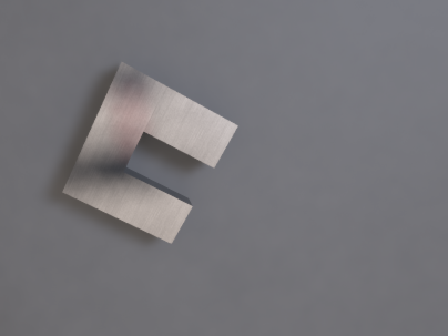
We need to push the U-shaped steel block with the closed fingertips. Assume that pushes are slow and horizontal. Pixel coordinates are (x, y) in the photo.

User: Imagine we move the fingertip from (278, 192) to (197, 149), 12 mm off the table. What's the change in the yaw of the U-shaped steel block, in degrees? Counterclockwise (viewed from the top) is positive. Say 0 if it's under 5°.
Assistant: 11
